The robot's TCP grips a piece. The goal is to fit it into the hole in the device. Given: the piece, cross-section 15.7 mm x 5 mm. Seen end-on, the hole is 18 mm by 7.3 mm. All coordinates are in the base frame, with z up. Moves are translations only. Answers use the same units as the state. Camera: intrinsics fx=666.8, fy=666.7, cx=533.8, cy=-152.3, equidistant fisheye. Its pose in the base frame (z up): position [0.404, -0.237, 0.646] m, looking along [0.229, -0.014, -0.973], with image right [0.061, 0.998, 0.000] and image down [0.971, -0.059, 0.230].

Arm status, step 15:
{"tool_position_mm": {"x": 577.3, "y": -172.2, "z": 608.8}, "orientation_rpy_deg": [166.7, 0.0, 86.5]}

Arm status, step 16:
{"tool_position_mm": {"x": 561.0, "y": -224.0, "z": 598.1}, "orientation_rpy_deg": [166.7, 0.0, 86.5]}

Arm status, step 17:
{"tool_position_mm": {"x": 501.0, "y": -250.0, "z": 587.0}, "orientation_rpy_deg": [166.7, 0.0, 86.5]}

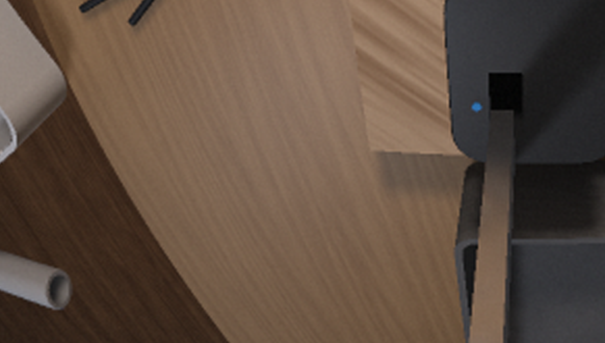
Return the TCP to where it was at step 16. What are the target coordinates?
{"x": 561.0, "y": -224.0, "z": 598.1}

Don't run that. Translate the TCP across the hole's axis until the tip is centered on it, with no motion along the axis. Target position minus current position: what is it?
{"x": -8.5, "y": 1.4, "z": 0.0}

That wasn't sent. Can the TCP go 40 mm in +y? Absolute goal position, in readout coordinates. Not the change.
{"x": 501.0, "y": -210.0, "z": 587.0}
